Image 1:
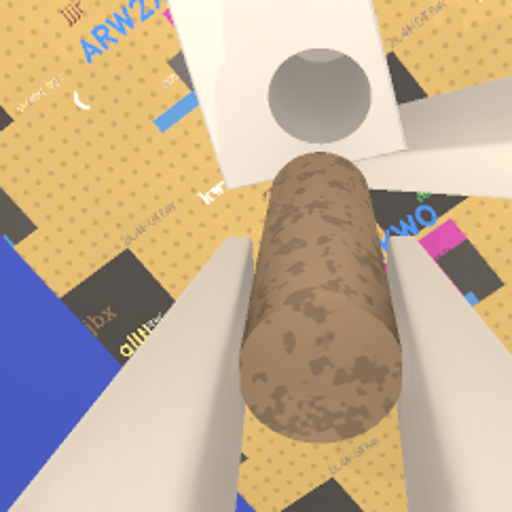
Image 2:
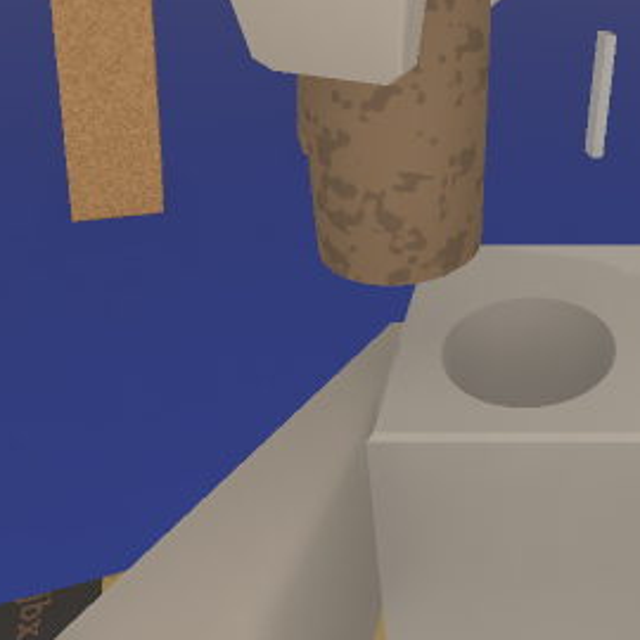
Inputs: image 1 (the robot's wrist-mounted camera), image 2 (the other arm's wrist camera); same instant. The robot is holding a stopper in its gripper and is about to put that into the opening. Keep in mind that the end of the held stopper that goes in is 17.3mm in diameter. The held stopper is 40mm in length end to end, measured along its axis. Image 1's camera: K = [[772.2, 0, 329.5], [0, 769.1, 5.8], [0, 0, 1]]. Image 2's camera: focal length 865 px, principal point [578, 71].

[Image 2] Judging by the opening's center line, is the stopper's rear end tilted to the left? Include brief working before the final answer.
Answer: Tip at [401, 239]
10 mm back along its center line: [398, 148]
If it were straight, that would be at [394, 147]
The difference has a component of 4.1 px to the right
At about 10.65 px/mm, that's 4.1 / 10.65 = 0.4 mm
Its rear end leans asin(0.4 / 10) = 2° that way, so its tip points to the left
Answer: no
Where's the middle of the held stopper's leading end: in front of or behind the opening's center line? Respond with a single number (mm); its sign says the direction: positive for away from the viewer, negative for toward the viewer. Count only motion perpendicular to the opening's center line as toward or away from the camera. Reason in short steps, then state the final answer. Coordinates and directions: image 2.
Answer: Image 2: tip at [401, 239], opening at [529, 347]
Image 1: tip at [319, 197], opening at [319, 96]
Let g be the gap along the axis, d the offset away from image 2's camera, and s the offset to the right in image 2
s ≈ -12.1 mm
In image 2 it looks 10.7 mm out along the axis: 0.8 g + 0.6 d + 0.05 s = 10.7
In image 1 it looks 0.1 mm across the axis (right is positive): -0.92 d - 0.39 s = 0.1
Solving: g = 10.4 mm, d = 5.0 mm
Answer: 5.0
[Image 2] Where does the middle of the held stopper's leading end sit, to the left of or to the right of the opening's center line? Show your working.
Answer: Tip at [401, 239], opening at [529, 347]
Gap along the axis ≈ 10.5 mm
Pushed straight in, it lands at [408, 328]
Its miss has a component of 119.8 px to the left
Scale that way ≈ 9.92 px/mm
Offset = 119.8 / 9.92 = 12.1 mm
Answer: left
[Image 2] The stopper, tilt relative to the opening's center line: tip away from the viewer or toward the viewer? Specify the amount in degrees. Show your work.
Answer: If it were straight, the stopper would be seen about 60° from end-on
It's seen about 59° from end-on
Its rear end leans 60 - 59 = 1° toward the viewer, so its tip points away from the viewer
Answer: away, 1°
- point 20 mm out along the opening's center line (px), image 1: [319, 151]
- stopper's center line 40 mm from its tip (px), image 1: [320, 371]
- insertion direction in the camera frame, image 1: [-0.01, -0.28, 0.96]
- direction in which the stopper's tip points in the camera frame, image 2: [-0.04, 0.94, 0.34]
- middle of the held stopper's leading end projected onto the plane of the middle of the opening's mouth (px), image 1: [320, 166]
